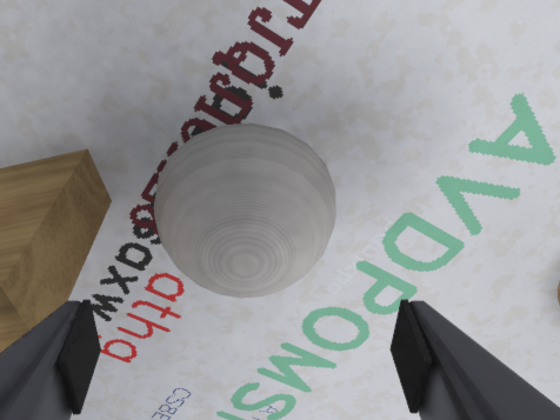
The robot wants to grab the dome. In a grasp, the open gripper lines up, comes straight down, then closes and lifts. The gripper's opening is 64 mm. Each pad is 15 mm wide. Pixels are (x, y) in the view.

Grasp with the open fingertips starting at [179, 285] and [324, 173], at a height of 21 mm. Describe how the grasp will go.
It slips out of the fingers as they lift.
